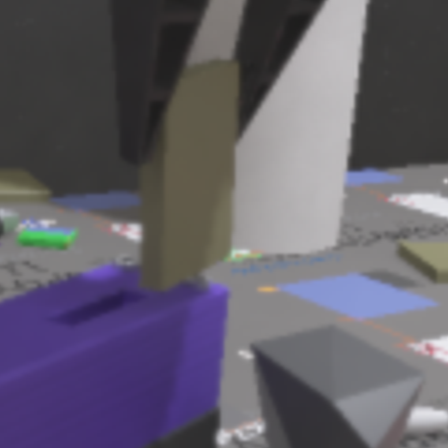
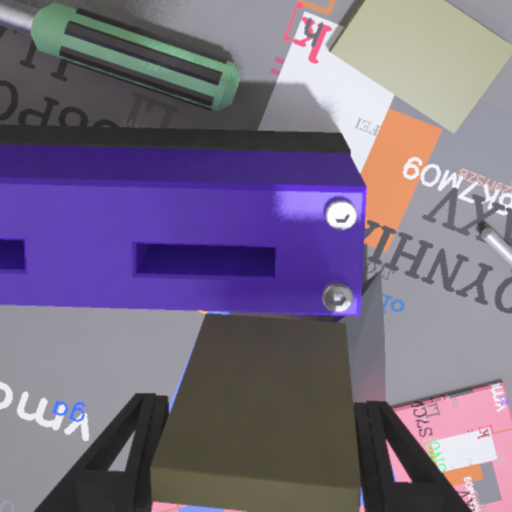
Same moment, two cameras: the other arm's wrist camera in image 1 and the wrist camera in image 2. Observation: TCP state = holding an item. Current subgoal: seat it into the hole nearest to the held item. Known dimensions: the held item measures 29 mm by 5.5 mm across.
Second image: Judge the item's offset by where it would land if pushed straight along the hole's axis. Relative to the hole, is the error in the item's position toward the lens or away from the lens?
Away from the lens

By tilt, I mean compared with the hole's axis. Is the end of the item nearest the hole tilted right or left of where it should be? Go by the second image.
right

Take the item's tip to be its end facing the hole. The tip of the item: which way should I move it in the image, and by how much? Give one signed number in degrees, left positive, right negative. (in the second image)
4.5°

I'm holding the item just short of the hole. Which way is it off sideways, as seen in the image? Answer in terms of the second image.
Right.

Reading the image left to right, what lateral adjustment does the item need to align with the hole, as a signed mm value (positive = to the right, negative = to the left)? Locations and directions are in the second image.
-16 mm

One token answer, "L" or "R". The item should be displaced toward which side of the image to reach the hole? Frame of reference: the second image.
L
